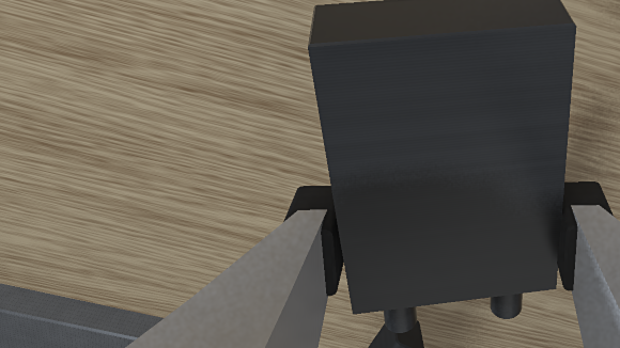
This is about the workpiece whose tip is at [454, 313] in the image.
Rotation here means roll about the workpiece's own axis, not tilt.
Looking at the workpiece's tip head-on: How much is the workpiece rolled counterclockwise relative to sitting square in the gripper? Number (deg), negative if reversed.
-6

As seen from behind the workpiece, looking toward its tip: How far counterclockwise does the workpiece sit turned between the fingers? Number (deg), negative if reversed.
+6
